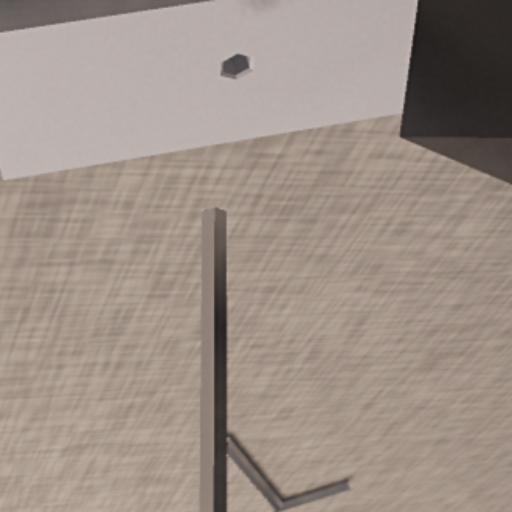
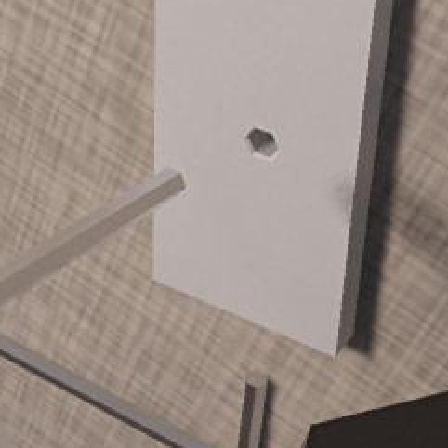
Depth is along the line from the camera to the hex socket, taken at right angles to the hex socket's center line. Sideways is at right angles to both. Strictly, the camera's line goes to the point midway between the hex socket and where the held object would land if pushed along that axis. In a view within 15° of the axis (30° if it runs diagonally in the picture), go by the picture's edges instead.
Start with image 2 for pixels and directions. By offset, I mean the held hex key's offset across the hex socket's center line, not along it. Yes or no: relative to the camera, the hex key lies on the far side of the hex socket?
No
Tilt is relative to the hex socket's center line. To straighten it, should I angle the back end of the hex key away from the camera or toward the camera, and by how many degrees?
Away from the camera, 11 degrees
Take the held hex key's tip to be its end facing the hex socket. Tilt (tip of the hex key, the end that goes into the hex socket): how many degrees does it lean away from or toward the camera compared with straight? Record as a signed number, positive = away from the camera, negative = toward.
11°
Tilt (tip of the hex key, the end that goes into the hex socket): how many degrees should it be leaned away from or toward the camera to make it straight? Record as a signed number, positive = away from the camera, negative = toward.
-11°
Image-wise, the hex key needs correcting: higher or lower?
Lower
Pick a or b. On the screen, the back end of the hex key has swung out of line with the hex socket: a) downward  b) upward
b
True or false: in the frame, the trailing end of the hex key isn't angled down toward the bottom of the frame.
True
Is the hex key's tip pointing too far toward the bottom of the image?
Yes
